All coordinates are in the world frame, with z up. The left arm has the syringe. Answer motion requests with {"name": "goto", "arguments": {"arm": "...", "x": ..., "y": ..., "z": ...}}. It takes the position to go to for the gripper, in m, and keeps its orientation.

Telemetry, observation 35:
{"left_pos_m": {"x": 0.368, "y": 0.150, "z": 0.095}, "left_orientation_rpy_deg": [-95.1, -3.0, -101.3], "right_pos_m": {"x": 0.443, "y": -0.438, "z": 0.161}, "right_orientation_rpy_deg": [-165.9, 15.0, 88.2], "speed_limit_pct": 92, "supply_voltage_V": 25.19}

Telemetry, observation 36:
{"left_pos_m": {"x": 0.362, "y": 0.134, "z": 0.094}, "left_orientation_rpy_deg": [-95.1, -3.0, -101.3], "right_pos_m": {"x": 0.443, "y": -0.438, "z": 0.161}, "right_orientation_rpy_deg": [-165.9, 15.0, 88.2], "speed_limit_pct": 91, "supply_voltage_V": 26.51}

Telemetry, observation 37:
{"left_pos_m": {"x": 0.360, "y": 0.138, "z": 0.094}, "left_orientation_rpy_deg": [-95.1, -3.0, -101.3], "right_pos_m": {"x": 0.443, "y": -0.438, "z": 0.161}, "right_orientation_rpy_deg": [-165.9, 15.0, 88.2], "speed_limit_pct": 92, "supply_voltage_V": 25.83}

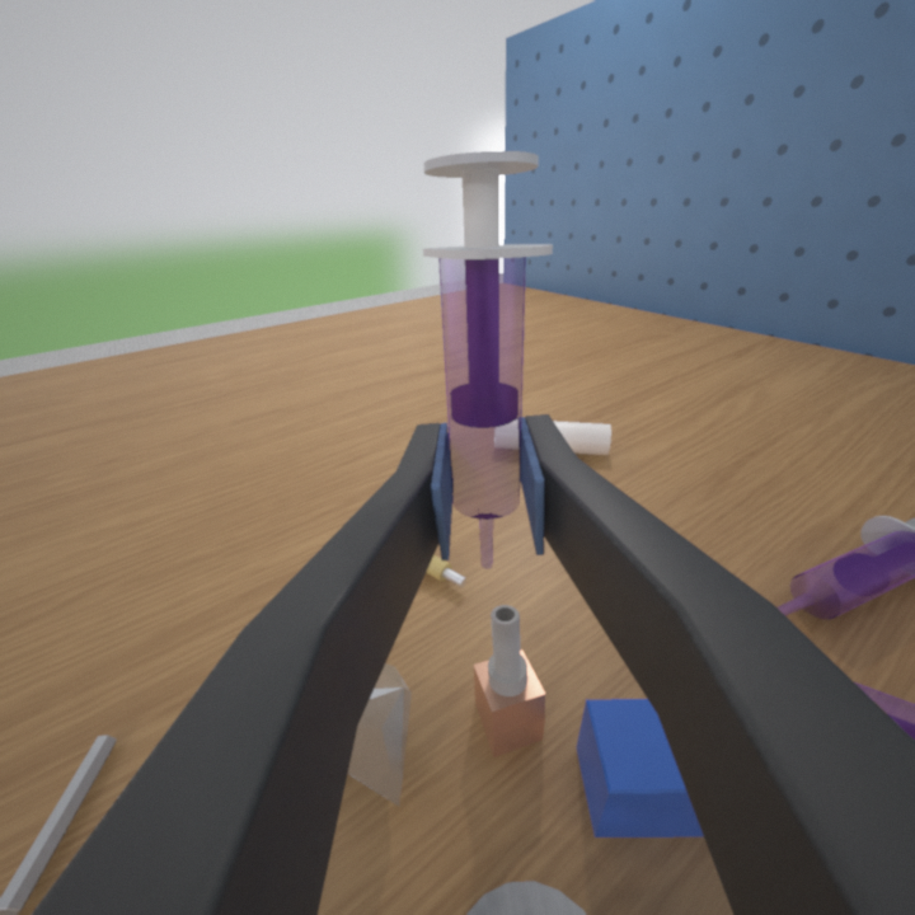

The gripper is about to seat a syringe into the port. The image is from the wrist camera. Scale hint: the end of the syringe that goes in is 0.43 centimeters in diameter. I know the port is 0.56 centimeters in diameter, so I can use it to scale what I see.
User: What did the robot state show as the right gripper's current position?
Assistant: {"x": 0.443, "y": -0.438, "z": 0.161}
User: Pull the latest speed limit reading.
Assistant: 92%
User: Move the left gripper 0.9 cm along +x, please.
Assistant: {"name": "goto", "arguments": {"arm": "left", "x": 0.369, "y": 0.138, "z": 0.094}}
